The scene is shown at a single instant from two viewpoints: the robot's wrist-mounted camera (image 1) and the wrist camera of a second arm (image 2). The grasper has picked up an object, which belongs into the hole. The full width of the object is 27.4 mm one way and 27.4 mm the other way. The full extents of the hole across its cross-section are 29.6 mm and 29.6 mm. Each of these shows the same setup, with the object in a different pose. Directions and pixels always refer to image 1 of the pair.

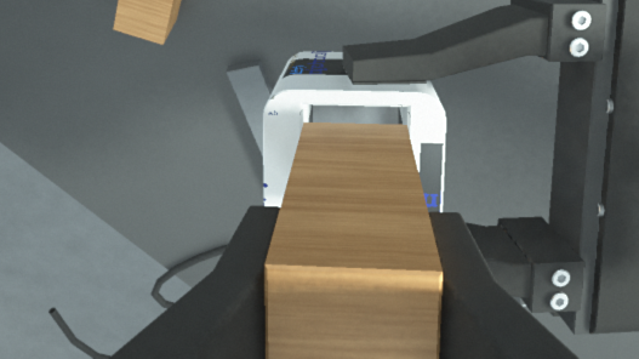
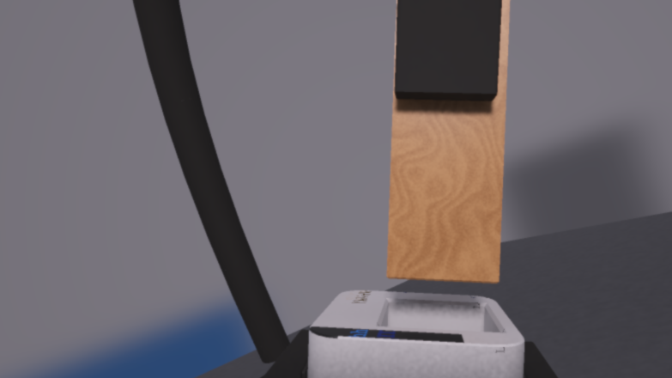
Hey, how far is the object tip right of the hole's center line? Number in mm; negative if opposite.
0

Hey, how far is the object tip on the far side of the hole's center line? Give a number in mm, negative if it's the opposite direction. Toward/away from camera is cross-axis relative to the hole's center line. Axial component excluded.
0

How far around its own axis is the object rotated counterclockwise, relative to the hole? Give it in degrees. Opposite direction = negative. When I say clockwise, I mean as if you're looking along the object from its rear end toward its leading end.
0

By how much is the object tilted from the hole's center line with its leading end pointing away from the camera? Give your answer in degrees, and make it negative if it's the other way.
0

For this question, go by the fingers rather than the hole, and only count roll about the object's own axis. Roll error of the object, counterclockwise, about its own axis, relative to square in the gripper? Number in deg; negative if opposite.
0
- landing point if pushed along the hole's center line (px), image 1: (354, 156)

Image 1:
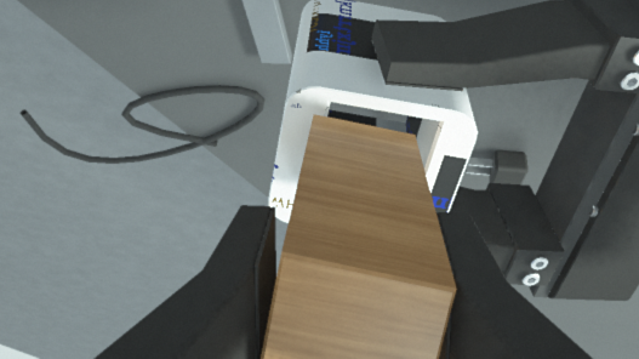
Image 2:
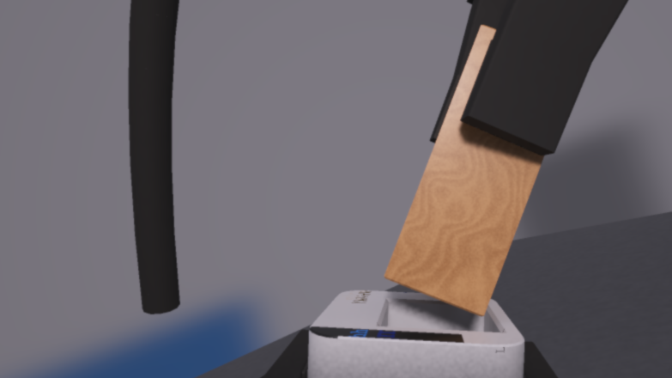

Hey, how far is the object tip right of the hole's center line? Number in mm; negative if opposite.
-5

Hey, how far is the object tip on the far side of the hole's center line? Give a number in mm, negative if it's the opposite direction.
+1

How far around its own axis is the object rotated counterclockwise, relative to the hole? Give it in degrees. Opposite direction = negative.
0

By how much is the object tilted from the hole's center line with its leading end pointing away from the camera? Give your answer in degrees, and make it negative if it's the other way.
+19

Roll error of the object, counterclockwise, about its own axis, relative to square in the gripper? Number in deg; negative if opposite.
-10
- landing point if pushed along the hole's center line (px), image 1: (354, 158)

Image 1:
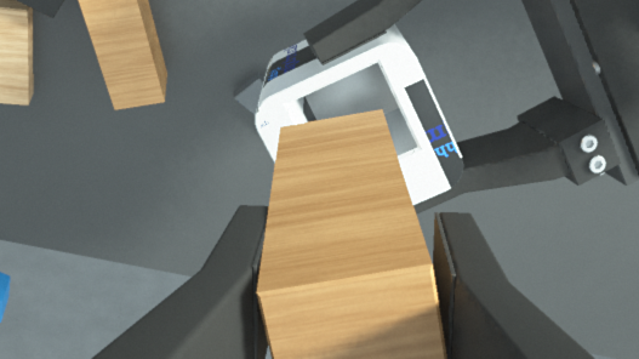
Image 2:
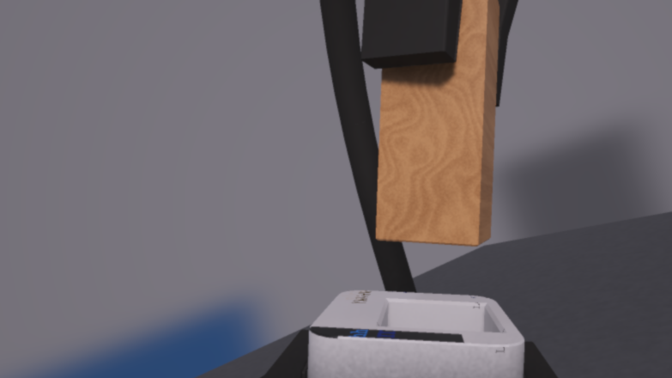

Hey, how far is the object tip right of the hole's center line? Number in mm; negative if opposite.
-5

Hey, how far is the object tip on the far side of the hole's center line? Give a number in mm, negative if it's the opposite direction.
+3

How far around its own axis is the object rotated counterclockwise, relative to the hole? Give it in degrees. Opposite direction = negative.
-15

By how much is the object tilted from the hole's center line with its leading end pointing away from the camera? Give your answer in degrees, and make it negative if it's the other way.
0

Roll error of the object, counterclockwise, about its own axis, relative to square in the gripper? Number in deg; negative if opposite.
+10
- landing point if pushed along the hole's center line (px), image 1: (337, 137)

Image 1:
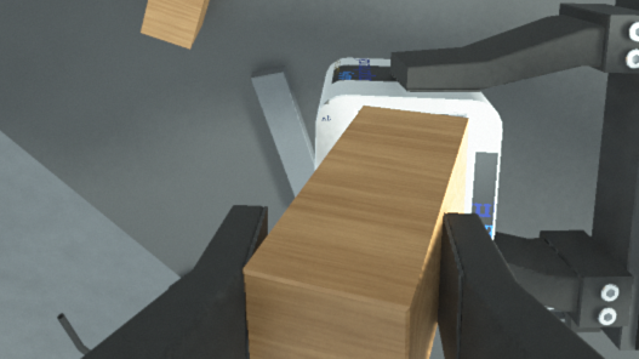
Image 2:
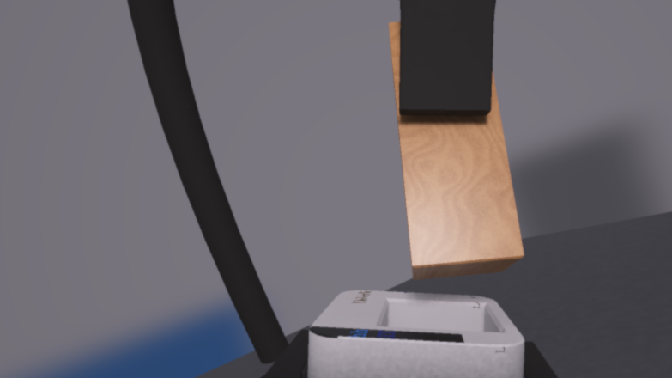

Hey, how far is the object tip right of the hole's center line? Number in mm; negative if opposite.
+2

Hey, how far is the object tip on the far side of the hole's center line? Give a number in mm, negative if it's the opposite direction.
-6

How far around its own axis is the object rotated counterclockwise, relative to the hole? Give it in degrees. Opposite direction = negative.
+1

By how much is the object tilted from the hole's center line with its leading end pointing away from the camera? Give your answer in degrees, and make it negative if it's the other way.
-4

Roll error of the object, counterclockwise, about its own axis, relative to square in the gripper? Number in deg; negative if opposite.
+1
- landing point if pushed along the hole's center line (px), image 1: (410, 143)
